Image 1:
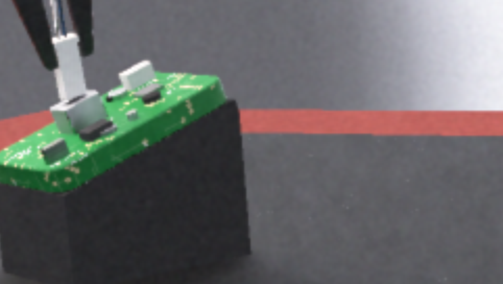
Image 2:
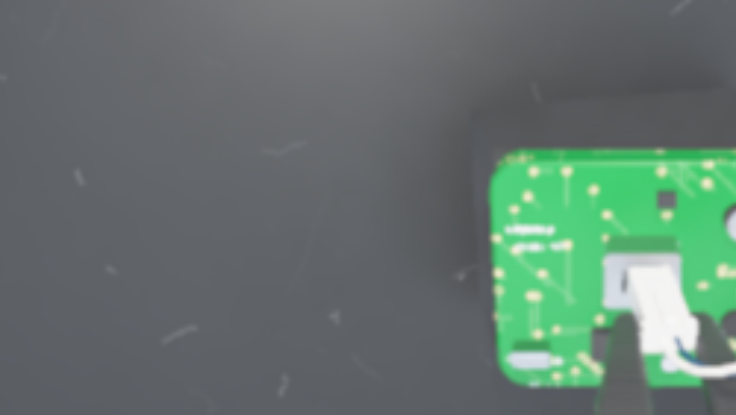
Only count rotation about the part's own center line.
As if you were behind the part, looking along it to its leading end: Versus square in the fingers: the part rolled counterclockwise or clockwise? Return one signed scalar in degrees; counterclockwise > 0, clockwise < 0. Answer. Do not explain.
0

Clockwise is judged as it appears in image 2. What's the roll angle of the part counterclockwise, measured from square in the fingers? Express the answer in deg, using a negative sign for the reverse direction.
0
